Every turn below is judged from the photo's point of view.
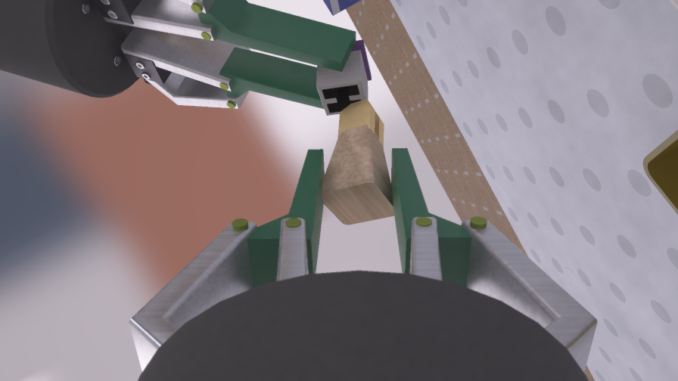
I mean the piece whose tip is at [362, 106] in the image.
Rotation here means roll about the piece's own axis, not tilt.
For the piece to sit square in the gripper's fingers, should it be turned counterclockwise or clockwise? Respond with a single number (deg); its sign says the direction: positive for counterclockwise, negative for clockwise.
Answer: -25
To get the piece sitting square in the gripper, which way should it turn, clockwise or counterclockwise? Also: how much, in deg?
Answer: 25 degrees clockwise
